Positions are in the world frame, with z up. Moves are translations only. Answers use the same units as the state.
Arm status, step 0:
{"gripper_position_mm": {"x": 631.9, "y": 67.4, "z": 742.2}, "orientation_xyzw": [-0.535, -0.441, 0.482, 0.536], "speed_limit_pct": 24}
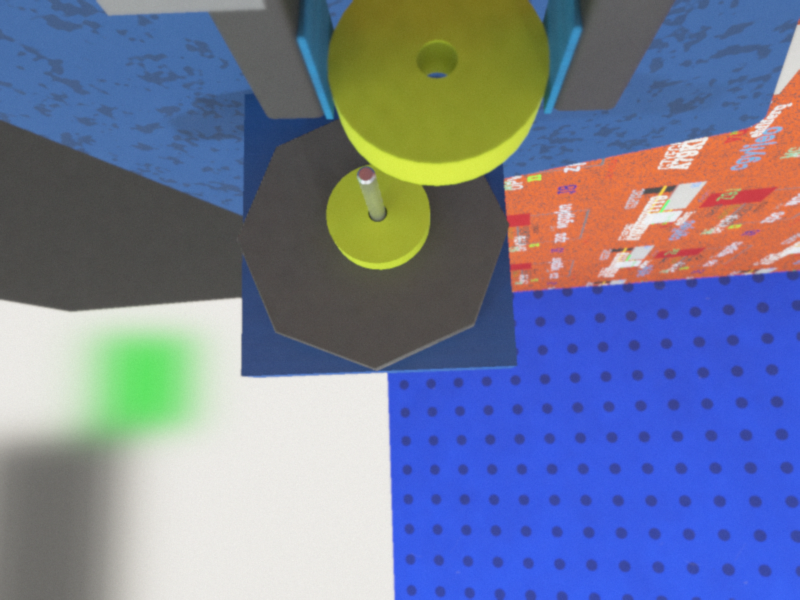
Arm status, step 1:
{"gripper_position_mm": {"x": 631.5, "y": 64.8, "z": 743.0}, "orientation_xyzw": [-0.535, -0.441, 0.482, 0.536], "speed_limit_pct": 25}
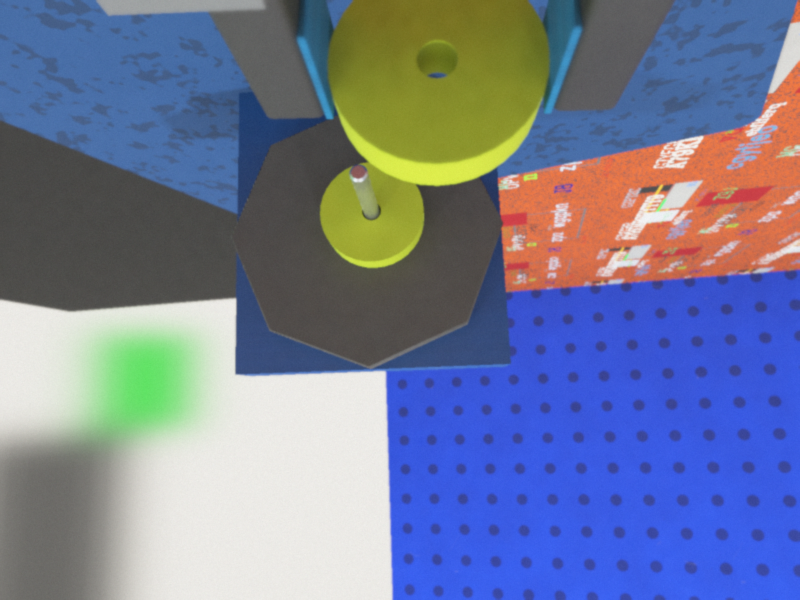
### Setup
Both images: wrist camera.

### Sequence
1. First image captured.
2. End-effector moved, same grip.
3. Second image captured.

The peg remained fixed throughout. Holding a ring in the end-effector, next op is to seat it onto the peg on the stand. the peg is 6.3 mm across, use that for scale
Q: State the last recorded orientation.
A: [-0.535, -0.441, 0.482, 0.536]
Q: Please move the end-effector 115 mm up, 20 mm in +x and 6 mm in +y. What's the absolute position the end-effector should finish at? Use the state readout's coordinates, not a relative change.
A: {"x": 651.5, "y": 70.8, "z": 858.0}
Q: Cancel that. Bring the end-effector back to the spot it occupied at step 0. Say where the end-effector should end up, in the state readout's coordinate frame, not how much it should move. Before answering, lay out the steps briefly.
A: Now at {"x": 631.5, "y": 64.8, "z": 743.0}
Move by {"x": 0.4, "y": 2.6, "z": -0.8}
x: 631.5 + 0.4 = 631.9
y: 64.8 + 2.6 = 67.4
z: 743.0 - 0.8 = 742.2
Answer: {"x": 631.9, "y": 67.4, "z": 742.2}
